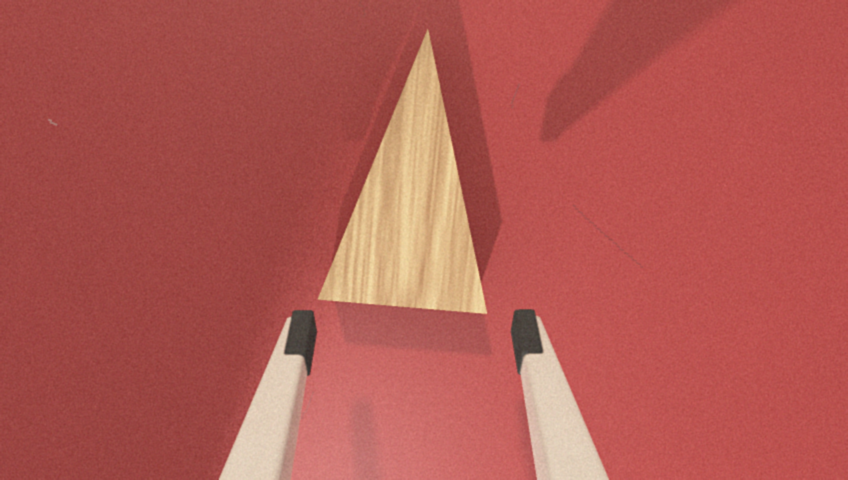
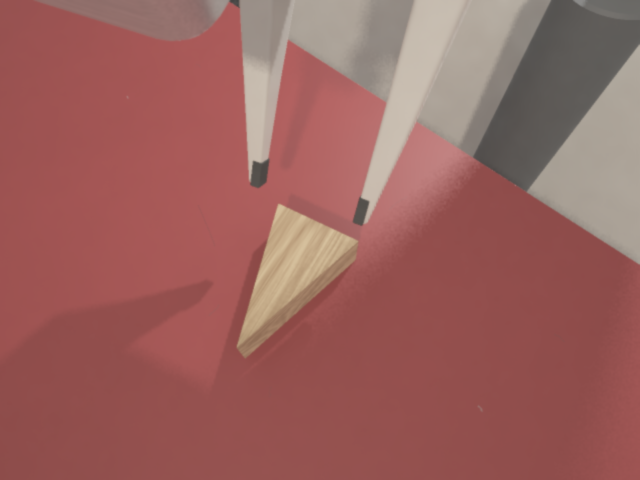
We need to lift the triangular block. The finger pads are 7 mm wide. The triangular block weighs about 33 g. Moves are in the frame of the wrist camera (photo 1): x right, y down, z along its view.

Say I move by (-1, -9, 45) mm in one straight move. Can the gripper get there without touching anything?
No
